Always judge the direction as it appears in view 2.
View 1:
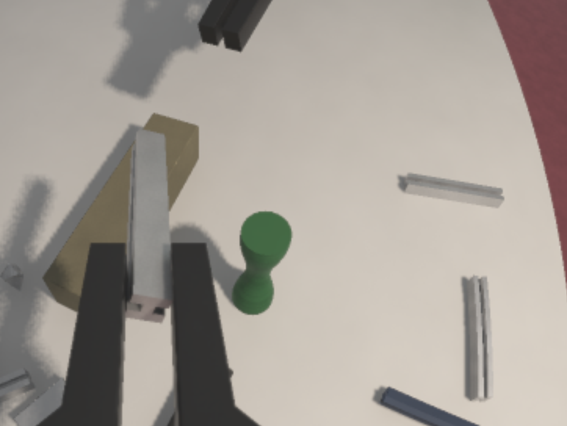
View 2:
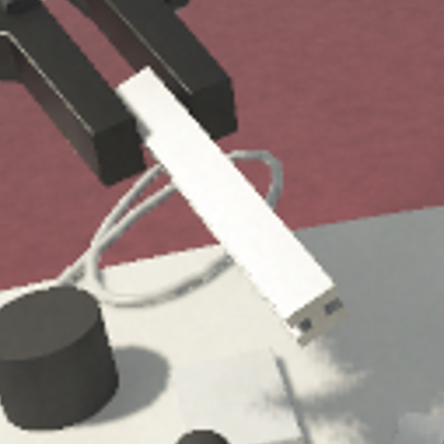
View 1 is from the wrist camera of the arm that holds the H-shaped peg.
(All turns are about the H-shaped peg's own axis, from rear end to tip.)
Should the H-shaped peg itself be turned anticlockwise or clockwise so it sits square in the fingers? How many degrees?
15° clockwise

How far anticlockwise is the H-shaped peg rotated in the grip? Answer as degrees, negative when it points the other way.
15
